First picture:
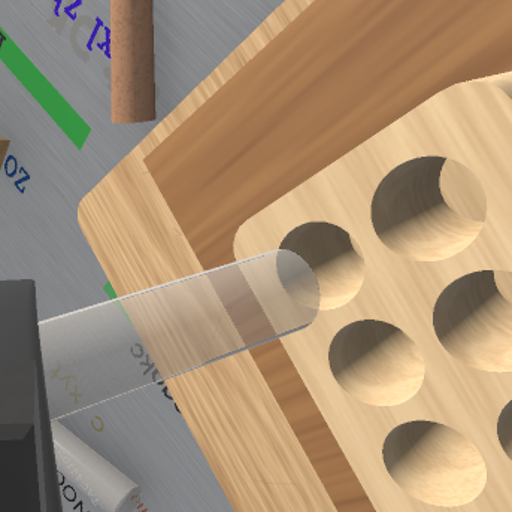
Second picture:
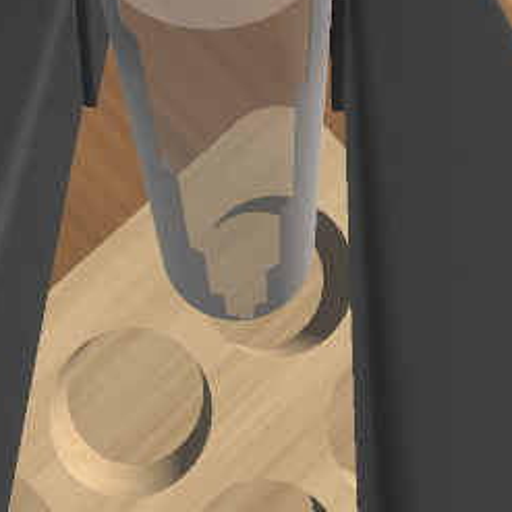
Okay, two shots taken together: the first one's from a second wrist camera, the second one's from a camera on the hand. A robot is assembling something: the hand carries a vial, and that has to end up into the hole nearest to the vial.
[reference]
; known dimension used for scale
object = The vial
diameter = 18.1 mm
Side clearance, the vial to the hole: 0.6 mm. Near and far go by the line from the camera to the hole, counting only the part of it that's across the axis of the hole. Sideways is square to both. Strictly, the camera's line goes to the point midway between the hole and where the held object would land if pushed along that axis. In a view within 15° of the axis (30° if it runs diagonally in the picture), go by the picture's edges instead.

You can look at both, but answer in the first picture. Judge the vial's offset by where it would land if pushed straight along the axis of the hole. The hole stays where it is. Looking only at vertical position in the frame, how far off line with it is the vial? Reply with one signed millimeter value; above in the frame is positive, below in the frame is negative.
-1.5 mm

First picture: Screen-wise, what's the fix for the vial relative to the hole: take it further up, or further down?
Take it further up on the screen.

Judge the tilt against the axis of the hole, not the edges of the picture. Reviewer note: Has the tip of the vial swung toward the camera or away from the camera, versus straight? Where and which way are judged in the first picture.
The tip has swung 14° toward the camera.

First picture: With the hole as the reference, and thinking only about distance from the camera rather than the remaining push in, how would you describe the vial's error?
Further from the camera than the target

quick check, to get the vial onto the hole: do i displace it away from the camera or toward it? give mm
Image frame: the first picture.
toward the camera, 5.7 mm
